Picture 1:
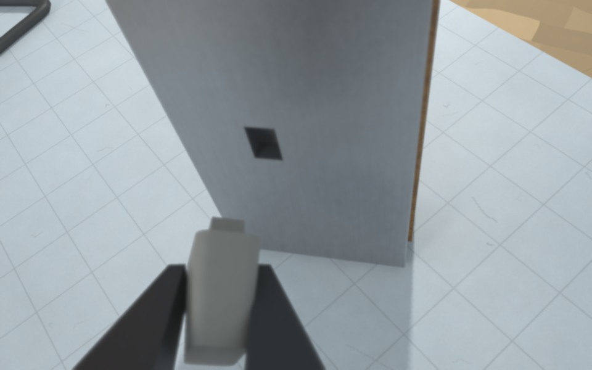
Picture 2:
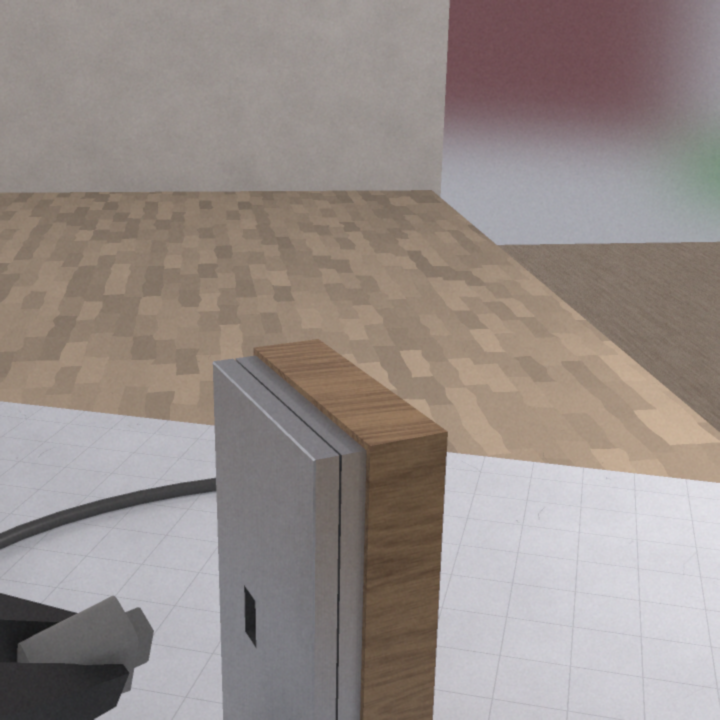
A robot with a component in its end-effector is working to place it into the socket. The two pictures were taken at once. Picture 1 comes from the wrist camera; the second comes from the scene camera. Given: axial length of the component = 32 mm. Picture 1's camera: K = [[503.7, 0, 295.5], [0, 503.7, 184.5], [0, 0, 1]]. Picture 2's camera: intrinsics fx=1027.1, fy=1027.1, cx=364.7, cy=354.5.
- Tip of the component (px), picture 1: (224, 229)
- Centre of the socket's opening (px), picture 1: (264, 144)
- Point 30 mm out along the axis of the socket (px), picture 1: (237, 238)
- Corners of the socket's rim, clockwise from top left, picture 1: (243, 126), (274, 128), (283, 160), (254, 158)
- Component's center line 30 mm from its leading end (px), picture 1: (214, 348)
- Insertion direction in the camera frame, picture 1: [0.20, -0.84, 0.51]
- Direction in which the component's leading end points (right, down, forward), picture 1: [0.00, -0.86, 0.50]
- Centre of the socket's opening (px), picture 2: (250, 616)
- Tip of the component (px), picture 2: (144, 634)
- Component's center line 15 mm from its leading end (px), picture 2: (90, 656)
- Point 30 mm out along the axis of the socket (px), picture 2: (141, 643)
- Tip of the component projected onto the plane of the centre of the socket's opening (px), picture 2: (244, 609)
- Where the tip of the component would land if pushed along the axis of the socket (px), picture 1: (250, 143)
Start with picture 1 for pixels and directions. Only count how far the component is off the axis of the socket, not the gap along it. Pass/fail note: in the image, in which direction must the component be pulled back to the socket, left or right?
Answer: Right
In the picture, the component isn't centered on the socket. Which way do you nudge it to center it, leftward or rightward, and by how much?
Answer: Rightward, 4 mm
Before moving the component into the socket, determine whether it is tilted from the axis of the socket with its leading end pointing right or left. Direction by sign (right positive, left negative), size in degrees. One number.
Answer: -11
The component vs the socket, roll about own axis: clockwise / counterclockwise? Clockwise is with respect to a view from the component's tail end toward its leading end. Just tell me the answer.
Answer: Clockwise
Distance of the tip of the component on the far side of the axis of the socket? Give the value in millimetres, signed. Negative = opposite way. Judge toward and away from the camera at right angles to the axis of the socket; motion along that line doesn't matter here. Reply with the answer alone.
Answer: 2
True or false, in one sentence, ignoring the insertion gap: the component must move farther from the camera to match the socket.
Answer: False, it must not move farther from the camera.
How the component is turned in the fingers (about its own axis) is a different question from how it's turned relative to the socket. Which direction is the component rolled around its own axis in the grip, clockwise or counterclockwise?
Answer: Clockwise
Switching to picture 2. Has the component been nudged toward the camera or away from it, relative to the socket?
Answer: Away from it
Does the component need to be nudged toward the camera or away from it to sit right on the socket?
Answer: Toward it
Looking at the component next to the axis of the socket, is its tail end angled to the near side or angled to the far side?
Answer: Near side
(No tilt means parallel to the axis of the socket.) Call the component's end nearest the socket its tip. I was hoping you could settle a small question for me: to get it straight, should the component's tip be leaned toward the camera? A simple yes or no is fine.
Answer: Yes
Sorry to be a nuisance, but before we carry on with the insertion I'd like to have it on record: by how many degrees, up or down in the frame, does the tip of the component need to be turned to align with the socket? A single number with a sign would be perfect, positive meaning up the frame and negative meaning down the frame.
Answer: -9°
